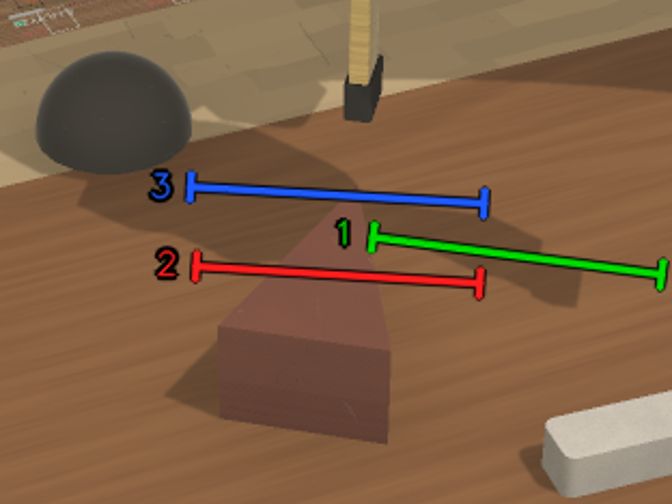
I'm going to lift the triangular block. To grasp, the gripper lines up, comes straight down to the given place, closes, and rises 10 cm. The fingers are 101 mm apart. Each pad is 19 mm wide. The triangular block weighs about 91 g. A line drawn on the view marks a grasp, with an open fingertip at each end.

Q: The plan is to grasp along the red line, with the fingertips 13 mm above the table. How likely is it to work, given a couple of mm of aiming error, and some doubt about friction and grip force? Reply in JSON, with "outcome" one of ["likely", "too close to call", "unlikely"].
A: {"outcome": "likely"}
